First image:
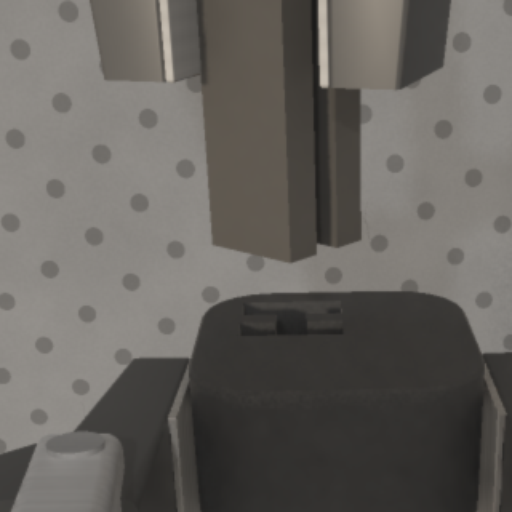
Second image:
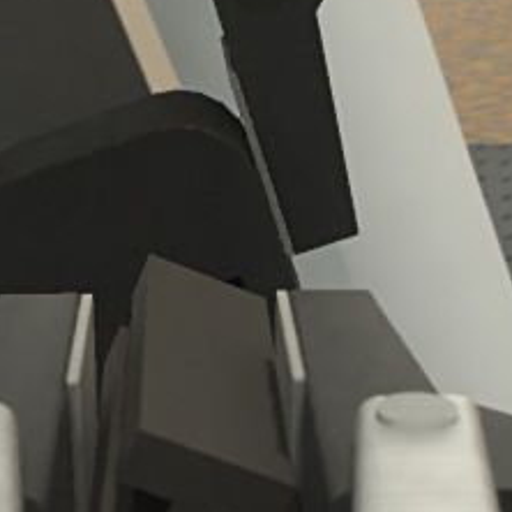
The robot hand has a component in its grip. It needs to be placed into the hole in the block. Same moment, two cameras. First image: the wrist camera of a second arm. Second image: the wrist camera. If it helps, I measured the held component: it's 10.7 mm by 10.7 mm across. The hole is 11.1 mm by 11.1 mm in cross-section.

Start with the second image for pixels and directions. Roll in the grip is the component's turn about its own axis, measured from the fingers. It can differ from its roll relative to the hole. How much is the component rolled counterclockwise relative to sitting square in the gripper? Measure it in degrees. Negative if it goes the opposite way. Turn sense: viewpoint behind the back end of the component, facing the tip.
-23
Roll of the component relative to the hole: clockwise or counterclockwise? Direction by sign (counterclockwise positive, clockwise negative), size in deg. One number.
-42
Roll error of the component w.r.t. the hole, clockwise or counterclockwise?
Clockwise
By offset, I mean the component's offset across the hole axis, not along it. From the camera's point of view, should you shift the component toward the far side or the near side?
The far side
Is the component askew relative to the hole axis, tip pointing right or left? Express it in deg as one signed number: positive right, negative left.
0
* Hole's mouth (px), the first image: (291, 317)
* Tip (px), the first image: (287, 242)
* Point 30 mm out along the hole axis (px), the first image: (280, 23)
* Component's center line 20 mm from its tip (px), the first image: (279, 30)
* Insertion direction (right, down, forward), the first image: [0.01, 0.89, 0.45]
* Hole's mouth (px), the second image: (203, 348)
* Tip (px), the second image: (184, 331)
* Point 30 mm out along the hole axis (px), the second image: (210, 486)
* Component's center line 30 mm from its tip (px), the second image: (186, 478)
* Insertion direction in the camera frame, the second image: [0.00, -0.39, 0.92]
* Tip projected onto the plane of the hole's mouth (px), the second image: (183, 295)
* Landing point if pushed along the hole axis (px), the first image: (290, 335)
